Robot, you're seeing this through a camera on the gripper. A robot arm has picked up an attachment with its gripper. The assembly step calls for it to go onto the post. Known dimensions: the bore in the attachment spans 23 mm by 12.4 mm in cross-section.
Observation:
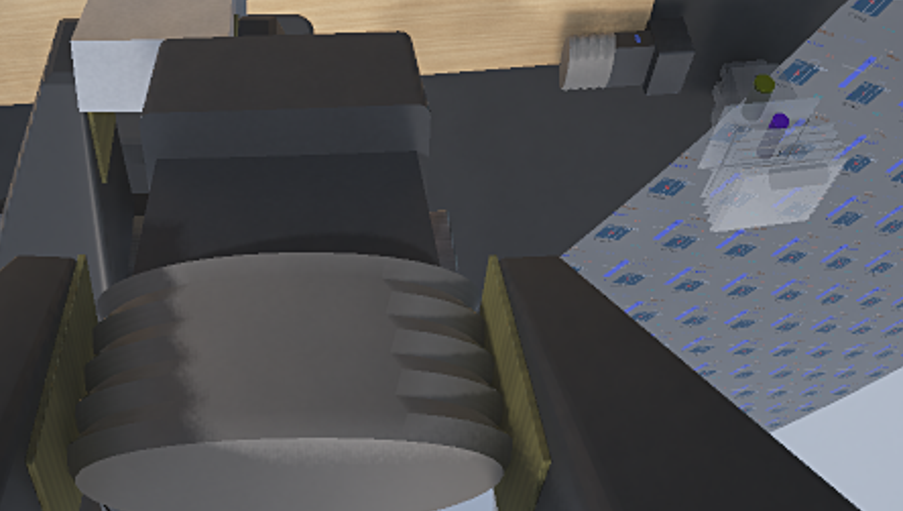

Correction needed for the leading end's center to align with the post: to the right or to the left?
left
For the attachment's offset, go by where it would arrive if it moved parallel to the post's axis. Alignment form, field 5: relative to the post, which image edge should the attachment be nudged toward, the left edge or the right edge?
Left edge
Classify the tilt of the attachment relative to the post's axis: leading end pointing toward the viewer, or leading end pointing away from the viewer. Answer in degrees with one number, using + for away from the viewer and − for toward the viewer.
-1
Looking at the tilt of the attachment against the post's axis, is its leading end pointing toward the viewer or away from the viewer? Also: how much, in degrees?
toward, 1°
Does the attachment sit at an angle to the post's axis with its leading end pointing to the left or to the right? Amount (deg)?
right, 1°
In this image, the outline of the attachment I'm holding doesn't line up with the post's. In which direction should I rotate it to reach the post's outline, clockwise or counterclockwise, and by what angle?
Clockwise, 2°.
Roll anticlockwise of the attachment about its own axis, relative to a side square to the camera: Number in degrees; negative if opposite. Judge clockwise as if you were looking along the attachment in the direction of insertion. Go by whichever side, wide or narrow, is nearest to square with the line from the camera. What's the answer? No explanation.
2
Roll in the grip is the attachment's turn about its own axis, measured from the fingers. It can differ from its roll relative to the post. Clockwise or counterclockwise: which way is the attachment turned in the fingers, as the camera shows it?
counterclockwise
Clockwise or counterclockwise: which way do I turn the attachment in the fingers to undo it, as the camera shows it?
clockwise
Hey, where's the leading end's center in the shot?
(287, 107)
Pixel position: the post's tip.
(151, 76)
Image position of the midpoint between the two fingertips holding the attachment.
(287, 317)
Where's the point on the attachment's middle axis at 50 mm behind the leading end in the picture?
(287, 401)
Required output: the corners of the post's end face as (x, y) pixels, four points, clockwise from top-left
(70, 40), (228, 39), (231, 111), (79, 112)
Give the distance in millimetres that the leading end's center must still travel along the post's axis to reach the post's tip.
8.0 mm
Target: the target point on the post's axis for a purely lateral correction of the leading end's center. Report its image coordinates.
(145, 105)
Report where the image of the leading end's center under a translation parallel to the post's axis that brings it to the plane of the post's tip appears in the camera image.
(286, 78)
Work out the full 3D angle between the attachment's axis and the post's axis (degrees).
2°
